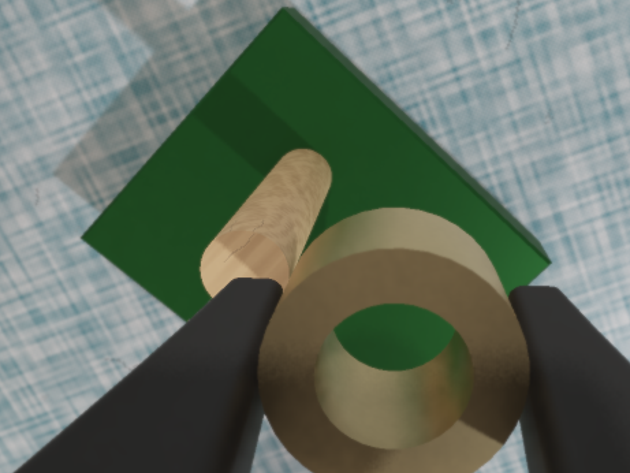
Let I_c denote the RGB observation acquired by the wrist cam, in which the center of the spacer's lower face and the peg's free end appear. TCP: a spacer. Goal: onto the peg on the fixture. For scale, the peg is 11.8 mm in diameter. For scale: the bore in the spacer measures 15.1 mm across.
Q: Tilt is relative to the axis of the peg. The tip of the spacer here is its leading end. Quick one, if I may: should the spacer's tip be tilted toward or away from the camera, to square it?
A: Toward

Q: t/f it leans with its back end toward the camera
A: true

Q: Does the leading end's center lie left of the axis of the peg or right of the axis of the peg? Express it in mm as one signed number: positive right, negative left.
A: 19.3

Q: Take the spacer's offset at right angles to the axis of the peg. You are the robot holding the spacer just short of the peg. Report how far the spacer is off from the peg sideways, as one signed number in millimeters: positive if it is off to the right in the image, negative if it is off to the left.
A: +19.3 mm

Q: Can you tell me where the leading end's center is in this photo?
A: (394, 312)

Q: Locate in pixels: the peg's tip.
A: (244, 272)

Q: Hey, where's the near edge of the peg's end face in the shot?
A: (256, 232)

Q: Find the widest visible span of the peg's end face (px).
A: 90

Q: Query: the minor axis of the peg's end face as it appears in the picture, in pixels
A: 80

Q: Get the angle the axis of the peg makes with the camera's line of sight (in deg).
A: 27

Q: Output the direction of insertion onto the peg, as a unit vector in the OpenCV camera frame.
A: [-0.01, -0.26, 0.97]

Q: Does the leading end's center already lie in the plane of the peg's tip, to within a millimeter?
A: no

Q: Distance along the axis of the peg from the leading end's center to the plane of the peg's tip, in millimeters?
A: 10.2 mm

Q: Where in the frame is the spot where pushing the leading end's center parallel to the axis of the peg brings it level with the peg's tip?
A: (395, 276)

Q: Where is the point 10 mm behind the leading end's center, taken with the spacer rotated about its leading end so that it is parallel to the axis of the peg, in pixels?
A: (393, 358)

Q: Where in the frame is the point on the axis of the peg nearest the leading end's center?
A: (223, 307)

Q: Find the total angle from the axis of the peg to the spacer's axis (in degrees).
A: 3
